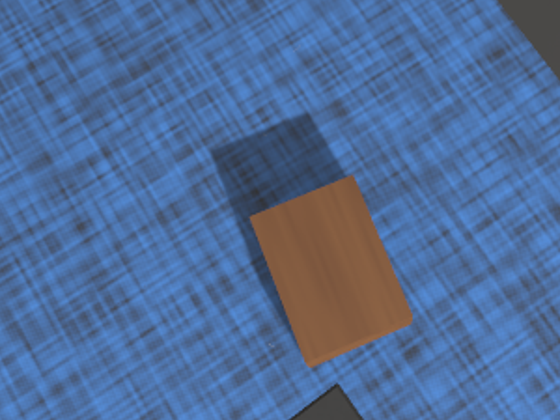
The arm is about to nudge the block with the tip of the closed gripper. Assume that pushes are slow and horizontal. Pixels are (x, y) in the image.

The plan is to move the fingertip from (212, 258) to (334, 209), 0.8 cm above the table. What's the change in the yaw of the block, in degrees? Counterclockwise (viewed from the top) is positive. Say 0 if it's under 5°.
-49
